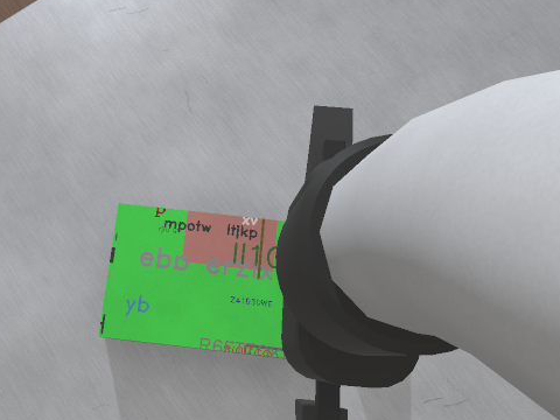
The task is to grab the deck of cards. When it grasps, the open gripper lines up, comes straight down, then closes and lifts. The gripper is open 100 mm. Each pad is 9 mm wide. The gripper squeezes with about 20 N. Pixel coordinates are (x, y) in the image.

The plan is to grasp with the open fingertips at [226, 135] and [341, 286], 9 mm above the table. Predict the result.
It slips out as the fingers close.
